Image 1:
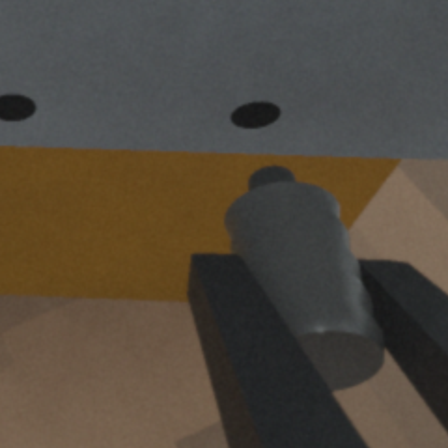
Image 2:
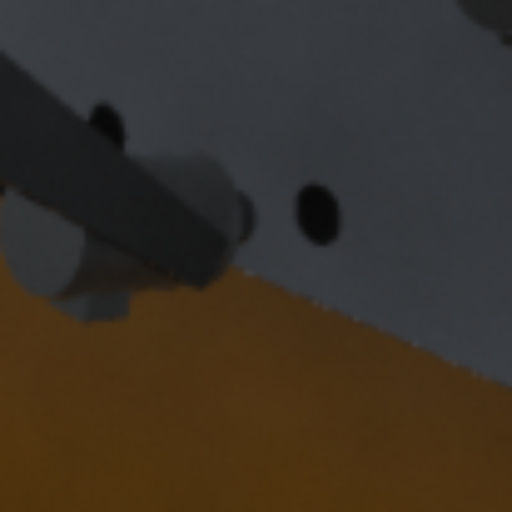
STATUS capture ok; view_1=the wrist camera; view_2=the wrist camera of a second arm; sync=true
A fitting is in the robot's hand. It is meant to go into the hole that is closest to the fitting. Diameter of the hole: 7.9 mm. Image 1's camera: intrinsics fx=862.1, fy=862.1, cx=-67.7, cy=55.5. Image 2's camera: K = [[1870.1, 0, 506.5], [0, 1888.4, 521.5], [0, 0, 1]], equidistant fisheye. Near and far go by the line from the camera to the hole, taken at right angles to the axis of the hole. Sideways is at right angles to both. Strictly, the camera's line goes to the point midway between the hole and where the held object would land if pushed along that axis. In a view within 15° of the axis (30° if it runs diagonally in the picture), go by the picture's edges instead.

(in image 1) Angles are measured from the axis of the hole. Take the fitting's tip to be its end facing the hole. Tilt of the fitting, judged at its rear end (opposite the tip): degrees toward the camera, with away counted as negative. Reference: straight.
10°

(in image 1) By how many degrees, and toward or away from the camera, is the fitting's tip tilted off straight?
10 degrees, away from the camera.

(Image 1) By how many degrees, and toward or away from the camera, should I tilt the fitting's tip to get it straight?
10 degrees, toward the camera.

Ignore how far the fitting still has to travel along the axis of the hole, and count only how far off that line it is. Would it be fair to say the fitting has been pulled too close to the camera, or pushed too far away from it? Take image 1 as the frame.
pulled

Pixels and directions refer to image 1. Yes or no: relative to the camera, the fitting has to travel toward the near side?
No

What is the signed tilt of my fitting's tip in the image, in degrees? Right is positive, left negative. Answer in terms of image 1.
-2°

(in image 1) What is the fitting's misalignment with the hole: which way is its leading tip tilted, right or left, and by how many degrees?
Left, 2 degrees
